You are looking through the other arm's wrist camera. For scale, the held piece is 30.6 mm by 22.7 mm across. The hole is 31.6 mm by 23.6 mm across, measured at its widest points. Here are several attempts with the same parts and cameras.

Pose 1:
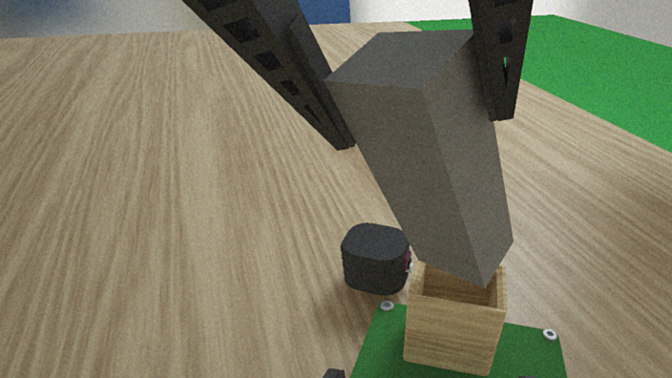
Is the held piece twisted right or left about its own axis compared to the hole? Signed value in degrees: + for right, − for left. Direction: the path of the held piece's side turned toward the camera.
-28
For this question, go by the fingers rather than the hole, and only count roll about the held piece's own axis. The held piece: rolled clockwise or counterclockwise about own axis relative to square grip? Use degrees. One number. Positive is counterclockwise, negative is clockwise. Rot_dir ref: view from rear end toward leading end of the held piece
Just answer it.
-28
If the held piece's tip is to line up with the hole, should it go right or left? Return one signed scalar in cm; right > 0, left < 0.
0.0
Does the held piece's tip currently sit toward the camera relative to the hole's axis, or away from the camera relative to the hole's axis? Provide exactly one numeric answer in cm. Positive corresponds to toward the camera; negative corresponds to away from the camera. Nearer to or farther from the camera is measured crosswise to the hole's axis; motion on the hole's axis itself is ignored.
0.0
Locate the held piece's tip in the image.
(464, 251)
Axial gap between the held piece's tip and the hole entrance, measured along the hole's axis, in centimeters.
1.4 cm

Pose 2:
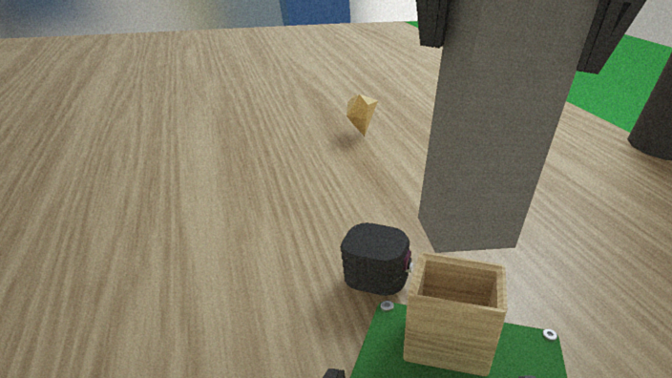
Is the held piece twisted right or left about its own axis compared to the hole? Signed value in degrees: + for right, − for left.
25
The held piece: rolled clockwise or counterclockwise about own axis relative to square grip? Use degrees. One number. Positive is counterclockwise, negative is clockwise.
25
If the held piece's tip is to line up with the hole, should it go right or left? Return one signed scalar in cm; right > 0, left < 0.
0.1
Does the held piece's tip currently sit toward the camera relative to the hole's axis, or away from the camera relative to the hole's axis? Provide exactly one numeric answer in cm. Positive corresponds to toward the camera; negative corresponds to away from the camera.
0.2
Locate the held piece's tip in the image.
(464, 232)
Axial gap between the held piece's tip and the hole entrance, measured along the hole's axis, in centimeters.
2.4 cm

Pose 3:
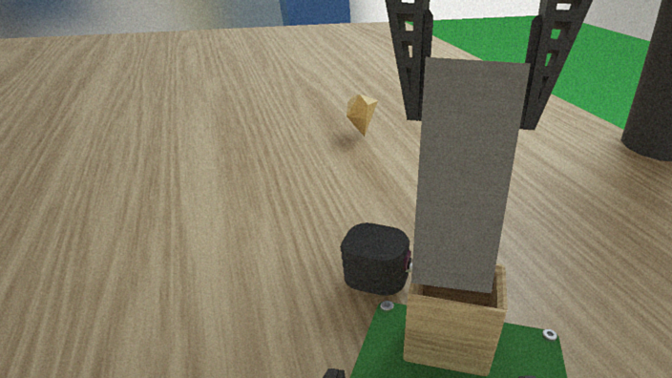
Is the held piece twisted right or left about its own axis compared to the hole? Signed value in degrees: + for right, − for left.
1
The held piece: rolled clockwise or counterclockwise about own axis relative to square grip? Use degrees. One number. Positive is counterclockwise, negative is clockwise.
0
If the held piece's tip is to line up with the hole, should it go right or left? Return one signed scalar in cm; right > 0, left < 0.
0.3
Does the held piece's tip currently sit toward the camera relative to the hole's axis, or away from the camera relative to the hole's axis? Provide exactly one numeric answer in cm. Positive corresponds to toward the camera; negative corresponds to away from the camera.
0.1
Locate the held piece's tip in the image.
(452, 274)
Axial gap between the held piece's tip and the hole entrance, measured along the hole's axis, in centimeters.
0.3 cm

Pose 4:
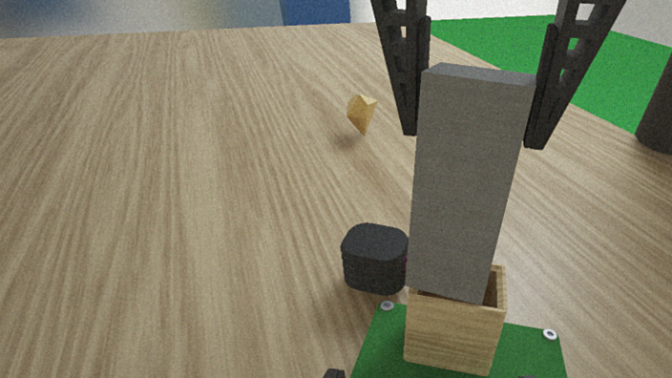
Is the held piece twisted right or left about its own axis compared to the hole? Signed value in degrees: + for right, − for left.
-6
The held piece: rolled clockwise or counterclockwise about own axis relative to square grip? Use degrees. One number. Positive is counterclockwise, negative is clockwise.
-5
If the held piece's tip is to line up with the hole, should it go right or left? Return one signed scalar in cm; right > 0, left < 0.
0.5
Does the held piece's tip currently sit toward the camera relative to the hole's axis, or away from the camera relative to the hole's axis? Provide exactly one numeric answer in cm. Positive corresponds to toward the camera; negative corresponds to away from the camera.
0.1
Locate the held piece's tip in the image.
(448, 277)
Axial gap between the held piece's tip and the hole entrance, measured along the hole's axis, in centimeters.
0.0 cm

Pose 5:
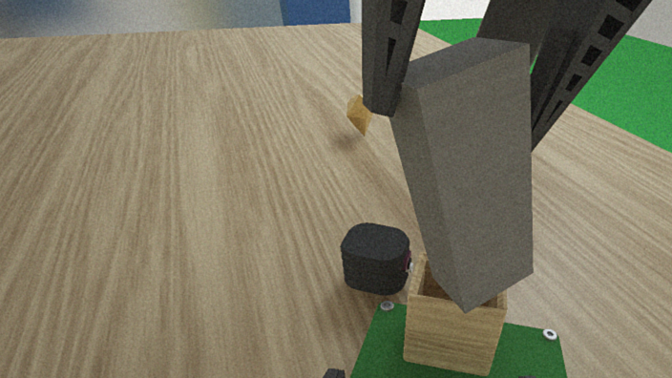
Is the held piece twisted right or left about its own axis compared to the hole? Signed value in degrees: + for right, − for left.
38
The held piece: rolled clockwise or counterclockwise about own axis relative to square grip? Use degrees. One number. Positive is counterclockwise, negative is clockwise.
6
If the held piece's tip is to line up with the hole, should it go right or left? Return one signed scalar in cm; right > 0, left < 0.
-0.8
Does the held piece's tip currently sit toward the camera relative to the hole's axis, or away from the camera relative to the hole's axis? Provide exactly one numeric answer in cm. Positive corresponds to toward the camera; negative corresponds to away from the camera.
0.6
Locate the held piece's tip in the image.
(481, 275)
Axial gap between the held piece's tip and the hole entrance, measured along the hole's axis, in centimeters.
0.9 cm

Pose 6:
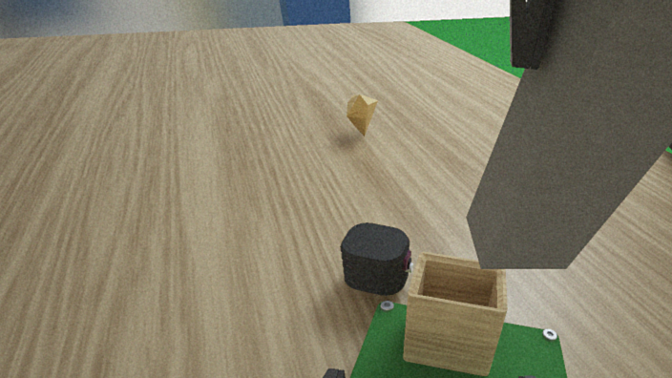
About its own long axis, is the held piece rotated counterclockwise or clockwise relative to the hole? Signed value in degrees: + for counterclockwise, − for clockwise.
19
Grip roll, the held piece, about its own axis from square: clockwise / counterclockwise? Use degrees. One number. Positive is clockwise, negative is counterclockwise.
-18
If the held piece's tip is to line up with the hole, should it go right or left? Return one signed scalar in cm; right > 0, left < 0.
-1.7
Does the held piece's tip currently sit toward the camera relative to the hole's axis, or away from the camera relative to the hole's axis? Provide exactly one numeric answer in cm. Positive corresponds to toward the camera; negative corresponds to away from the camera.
0.7
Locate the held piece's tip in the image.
(514, 242)
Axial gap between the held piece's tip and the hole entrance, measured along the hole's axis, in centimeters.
2.7 cm

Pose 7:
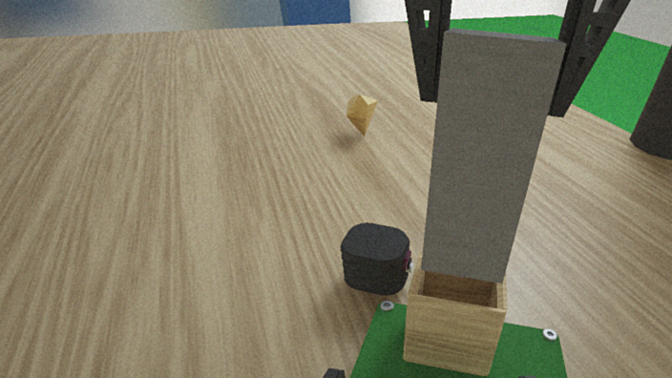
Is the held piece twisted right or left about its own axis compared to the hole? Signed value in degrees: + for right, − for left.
0
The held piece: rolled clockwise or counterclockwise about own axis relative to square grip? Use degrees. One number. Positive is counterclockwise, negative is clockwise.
0
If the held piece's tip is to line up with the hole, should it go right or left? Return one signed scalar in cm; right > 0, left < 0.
0.0
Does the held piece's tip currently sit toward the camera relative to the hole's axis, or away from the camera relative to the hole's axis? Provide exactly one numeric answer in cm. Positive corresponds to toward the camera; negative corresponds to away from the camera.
0.0
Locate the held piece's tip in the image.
(463, 259)
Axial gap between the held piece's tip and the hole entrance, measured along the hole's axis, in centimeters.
1.0 cm

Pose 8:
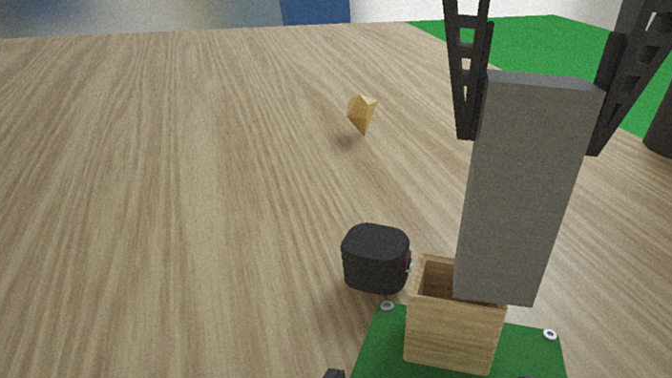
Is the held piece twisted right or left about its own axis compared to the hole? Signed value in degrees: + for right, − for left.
3
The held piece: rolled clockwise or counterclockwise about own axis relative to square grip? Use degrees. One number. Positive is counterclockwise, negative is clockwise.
3
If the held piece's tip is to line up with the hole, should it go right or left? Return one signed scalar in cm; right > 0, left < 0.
-1.3
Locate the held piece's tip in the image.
(490, 283)
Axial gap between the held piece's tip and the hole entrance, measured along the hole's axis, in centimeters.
0.0 cm
